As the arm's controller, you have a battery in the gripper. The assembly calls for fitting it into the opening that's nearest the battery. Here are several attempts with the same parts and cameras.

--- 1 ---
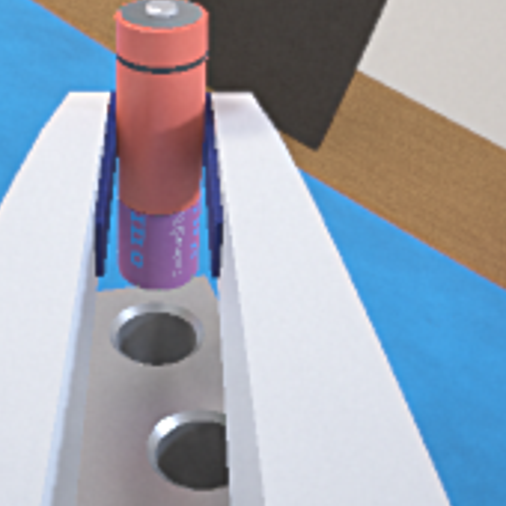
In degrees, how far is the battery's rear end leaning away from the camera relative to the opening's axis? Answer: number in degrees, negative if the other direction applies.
0.0
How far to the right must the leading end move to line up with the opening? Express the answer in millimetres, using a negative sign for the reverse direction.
0.0
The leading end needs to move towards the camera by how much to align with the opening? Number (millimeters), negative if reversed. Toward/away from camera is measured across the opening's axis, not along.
0.0
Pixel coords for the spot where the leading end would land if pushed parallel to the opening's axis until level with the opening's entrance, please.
x=156, y=332
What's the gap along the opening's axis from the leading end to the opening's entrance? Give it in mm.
16.6 mm

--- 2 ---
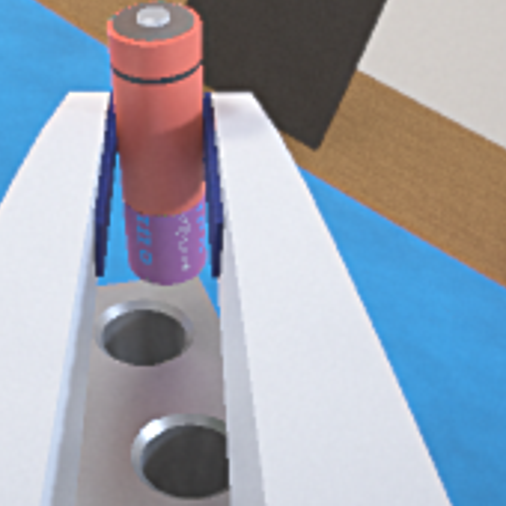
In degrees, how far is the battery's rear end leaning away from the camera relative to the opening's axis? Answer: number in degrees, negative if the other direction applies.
-5.4
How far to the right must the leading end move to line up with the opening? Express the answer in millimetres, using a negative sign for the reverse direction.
-4.0
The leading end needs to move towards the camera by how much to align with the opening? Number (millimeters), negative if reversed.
8.8
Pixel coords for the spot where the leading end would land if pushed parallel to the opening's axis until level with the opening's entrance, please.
x=166, y=301
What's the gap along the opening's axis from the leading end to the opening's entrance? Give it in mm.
10.3 mm

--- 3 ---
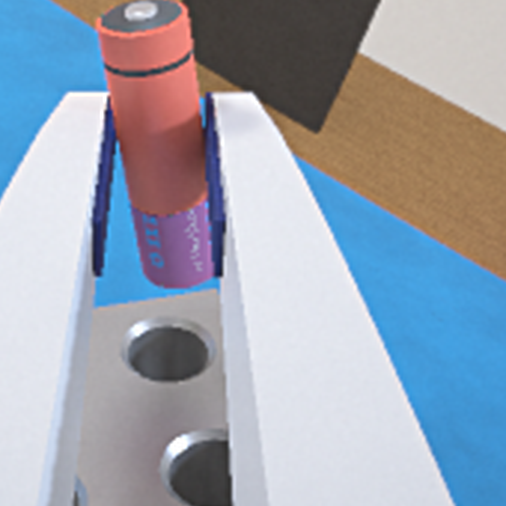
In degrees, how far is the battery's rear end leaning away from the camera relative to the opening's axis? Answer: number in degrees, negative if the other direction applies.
0.2
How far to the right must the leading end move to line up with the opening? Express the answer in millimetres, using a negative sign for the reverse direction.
-1.9
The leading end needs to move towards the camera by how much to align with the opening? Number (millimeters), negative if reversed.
3.6
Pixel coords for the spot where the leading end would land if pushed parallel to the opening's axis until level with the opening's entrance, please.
x=178, y=336
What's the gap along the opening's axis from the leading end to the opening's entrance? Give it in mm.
18.5 mm

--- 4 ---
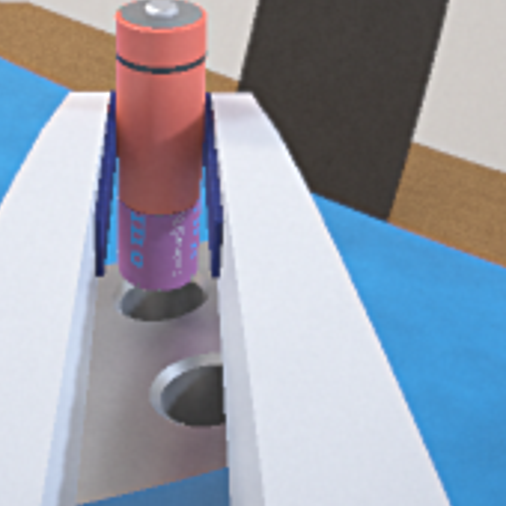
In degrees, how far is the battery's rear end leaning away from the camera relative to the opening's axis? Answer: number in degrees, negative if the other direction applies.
-8.4
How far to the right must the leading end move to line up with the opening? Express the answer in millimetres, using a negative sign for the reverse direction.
-0.2
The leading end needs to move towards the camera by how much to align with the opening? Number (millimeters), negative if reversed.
0.0
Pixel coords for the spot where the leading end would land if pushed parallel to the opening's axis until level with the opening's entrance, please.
x=162, y=293
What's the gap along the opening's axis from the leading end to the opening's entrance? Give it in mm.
5.7 mm

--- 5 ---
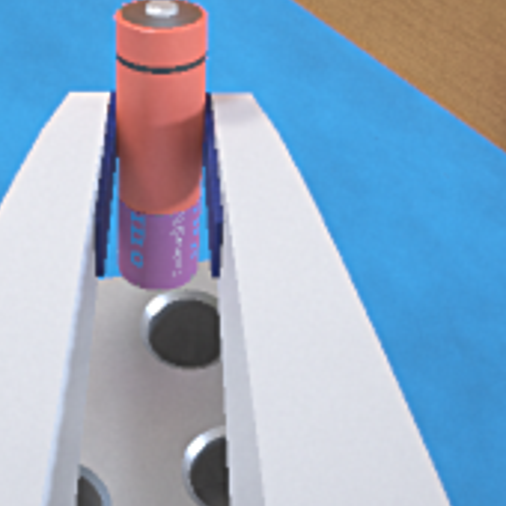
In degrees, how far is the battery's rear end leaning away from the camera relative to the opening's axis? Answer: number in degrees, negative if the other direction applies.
15.7
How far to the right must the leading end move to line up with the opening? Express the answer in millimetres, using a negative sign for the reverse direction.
6.7
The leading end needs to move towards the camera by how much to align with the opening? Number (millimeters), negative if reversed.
5.5
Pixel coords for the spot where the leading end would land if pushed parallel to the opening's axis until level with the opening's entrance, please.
x=155, y=302
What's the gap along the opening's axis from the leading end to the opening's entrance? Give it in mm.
11.8 mm

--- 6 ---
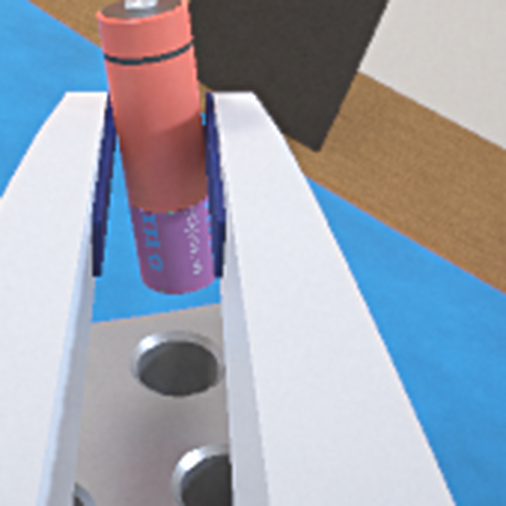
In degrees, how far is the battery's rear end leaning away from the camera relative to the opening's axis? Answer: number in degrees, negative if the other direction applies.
5.2
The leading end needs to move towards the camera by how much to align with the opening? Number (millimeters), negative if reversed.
3.1
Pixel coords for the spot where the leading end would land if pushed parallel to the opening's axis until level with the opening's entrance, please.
x=178, y=351
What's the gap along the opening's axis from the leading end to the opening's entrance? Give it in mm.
20.0 mm

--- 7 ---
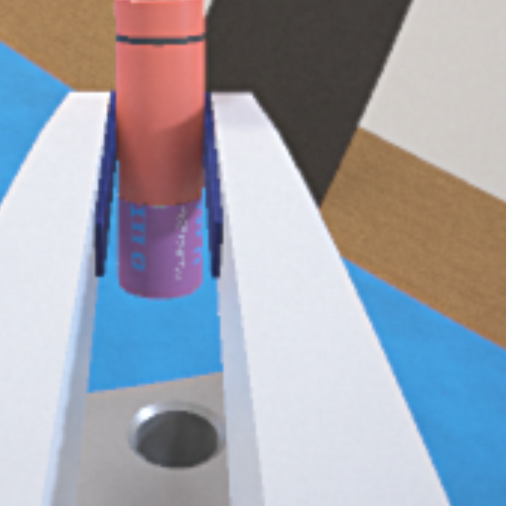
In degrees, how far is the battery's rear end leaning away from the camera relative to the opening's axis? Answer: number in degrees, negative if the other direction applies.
11.9
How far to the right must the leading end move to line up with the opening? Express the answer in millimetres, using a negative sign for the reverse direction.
3.8
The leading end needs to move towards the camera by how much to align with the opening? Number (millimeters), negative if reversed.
7.7
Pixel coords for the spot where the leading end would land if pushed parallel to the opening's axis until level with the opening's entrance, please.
x=157, y=405
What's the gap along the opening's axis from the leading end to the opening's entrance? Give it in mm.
29.9 mm

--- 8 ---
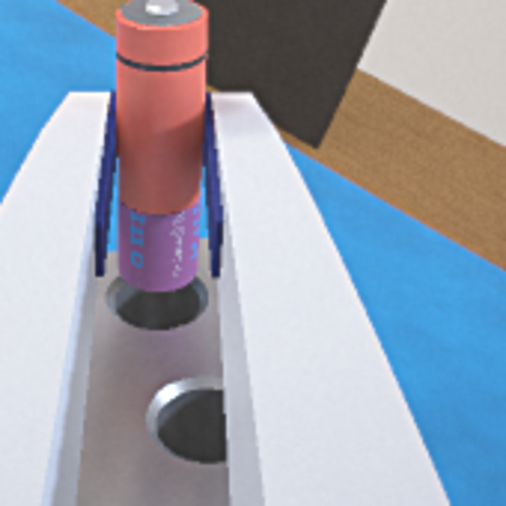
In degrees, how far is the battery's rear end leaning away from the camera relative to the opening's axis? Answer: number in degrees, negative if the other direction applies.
1.0
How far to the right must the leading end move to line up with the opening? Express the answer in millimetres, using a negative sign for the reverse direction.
0.0
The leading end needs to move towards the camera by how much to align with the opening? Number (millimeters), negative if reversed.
4.4
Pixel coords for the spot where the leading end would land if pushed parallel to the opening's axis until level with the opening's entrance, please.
x=157, y=280
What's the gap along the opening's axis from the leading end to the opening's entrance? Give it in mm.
2.9 mm
